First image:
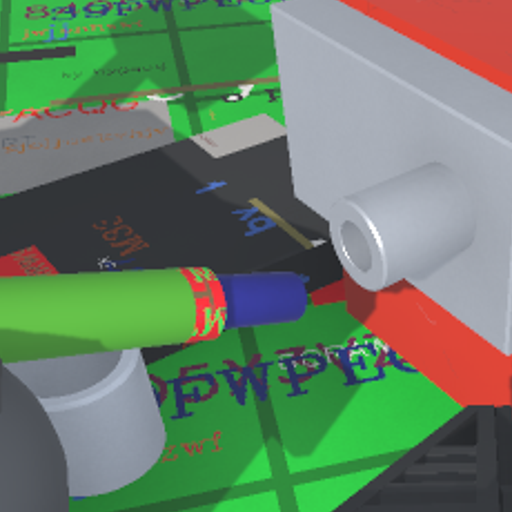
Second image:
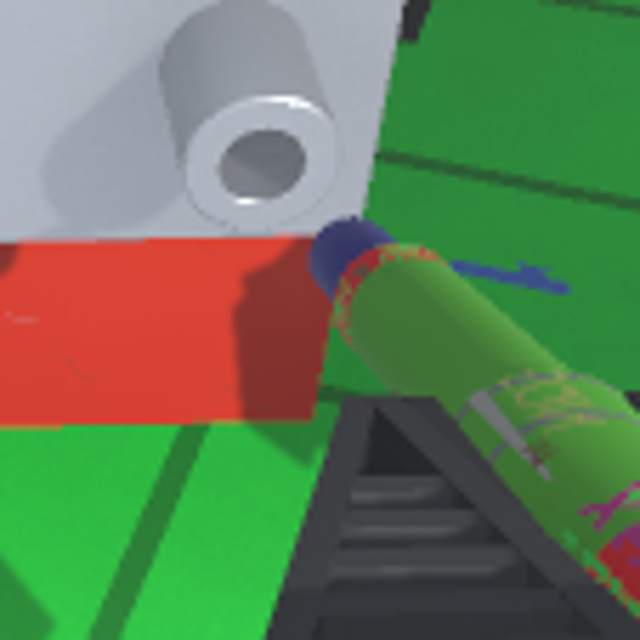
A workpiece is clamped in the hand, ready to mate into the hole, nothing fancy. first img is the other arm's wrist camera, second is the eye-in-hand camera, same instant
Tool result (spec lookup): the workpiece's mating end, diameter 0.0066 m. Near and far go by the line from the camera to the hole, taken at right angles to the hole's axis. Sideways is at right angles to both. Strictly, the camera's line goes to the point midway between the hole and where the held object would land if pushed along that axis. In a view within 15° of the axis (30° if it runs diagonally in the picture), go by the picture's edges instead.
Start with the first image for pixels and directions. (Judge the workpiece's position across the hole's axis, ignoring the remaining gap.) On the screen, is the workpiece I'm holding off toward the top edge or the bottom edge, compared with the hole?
bottom
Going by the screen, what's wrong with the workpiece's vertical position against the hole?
It's low
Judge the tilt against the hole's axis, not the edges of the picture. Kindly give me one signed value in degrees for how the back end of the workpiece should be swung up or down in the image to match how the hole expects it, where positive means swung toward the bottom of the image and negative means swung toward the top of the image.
+16°
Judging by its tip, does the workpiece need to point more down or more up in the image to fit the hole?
up
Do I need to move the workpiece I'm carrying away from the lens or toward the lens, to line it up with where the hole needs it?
I need to move it away from the lens.
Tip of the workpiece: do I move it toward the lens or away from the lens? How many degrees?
Toward the lens, 15°
